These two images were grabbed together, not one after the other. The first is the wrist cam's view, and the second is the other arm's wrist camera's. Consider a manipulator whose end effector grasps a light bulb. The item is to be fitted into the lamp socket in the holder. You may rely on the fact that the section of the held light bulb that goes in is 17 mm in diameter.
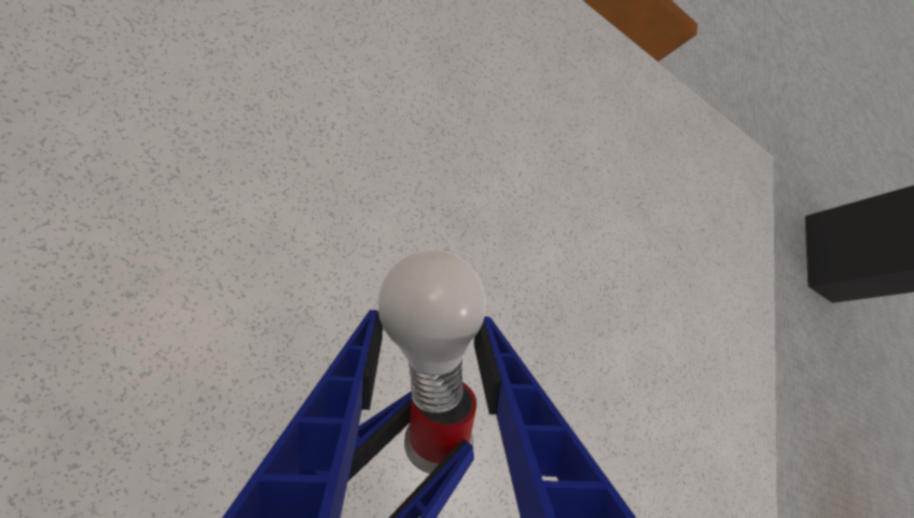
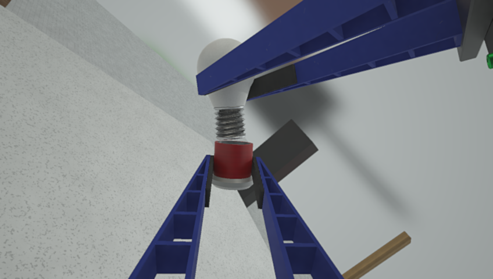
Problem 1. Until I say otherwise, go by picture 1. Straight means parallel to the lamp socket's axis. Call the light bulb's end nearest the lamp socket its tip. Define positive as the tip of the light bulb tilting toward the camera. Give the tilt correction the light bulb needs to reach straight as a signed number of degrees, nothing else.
-2
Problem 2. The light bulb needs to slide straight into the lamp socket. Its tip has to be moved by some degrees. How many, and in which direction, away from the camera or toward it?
2 degrees, away from the camera.
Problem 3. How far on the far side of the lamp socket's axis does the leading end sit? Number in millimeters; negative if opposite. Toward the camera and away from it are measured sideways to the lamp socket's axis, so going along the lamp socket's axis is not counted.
-0.3
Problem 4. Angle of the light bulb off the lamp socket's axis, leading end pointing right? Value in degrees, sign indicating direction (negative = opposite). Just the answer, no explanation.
8
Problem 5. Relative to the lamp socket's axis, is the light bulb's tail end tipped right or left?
Left
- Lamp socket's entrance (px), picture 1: (444, 400)
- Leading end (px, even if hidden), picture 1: (437, 394)
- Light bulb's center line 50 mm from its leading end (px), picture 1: (429, 261)
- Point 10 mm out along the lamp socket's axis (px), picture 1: (447, 379)
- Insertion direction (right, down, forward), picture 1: [-0.11, 0.84, 0.53]
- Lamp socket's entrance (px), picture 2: (234, 142)
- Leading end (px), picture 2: (230, 137)
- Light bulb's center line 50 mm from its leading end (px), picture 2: (224, 41)
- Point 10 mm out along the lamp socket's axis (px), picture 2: (235, 124)
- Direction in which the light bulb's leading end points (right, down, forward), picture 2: [0.06, 0.99, 0.16]
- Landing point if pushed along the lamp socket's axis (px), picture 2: (230, 142)
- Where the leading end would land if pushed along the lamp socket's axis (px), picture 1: (436, 400)
